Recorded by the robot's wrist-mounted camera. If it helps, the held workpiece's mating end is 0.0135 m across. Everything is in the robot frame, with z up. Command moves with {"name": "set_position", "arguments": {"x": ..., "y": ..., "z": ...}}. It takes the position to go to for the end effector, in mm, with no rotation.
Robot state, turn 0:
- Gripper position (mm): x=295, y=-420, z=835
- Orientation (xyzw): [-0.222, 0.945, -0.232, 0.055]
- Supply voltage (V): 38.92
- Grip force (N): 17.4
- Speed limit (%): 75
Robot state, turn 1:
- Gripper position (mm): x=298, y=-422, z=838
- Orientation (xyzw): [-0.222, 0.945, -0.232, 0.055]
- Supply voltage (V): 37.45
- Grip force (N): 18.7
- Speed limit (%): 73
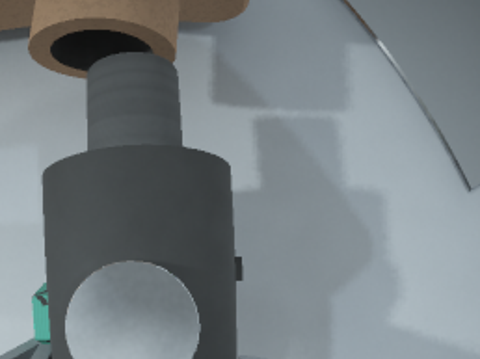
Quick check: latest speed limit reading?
73%
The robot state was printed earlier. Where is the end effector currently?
x=298, y=-422, z=838
